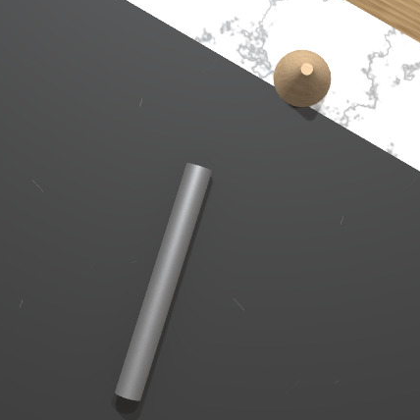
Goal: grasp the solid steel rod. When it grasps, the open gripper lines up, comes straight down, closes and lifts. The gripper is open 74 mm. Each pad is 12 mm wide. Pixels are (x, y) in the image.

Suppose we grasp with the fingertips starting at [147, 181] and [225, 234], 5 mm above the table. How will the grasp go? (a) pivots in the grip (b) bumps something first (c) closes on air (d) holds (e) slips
a
